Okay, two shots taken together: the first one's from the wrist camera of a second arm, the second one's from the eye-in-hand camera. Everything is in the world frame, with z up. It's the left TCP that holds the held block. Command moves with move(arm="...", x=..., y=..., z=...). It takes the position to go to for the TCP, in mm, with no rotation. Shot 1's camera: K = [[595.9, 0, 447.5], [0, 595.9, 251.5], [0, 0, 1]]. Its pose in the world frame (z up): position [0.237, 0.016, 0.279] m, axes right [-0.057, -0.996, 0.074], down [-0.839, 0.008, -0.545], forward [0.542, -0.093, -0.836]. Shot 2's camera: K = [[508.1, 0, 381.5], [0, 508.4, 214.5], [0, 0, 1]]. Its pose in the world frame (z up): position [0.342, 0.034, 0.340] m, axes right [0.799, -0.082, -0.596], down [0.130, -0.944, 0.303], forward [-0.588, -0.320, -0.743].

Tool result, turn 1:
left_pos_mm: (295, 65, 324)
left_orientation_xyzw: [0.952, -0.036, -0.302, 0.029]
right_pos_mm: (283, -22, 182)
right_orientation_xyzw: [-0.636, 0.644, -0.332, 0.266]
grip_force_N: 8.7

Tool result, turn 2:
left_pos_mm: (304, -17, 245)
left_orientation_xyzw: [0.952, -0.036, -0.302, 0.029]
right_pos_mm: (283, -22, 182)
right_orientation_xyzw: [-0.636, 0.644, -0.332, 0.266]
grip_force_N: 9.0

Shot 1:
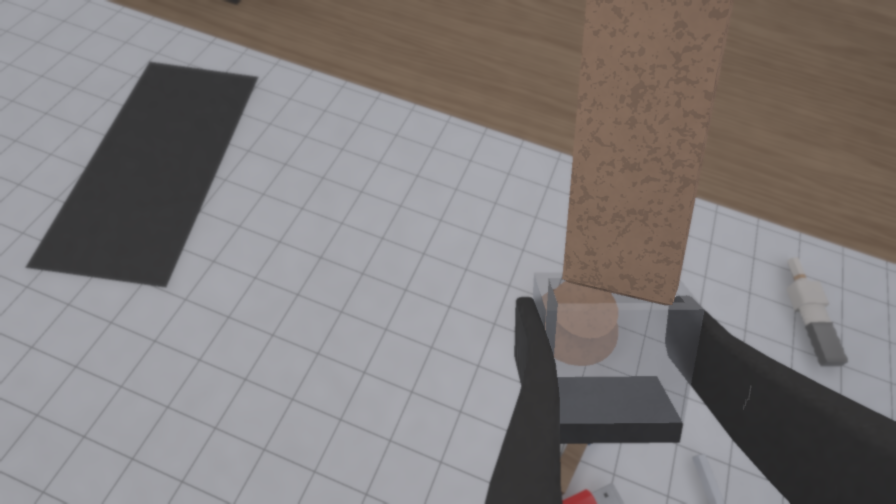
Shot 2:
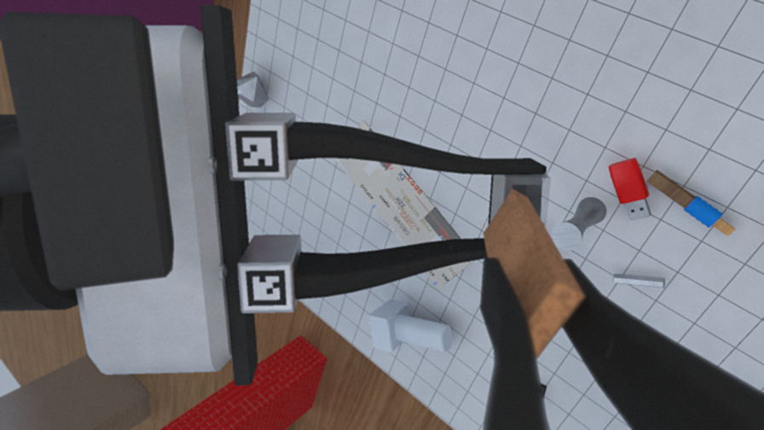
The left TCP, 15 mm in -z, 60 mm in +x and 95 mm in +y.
move(arm="left", x=364, y=78, z=230)
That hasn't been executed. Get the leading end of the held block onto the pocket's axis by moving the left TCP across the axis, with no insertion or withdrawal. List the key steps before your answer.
Now at (304, -17, 245)
Move by (6, -2, -4)
x: 304 + 6 = 310
y: -17 - 2 = -19
z: 245 - 4 = 241
So: move(arm="left", x=310, y=-19, z=241)
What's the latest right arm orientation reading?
[-0.636, 0.644, -0.332, 0.266]
